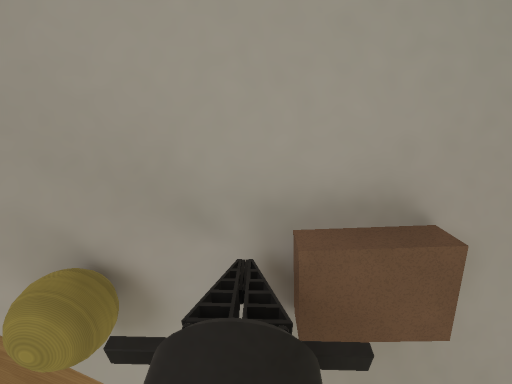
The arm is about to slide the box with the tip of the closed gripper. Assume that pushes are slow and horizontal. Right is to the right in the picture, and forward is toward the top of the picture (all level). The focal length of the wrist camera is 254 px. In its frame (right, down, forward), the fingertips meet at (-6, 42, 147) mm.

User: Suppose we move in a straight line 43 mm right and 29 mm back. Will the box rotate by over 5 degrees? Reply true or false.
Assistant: true
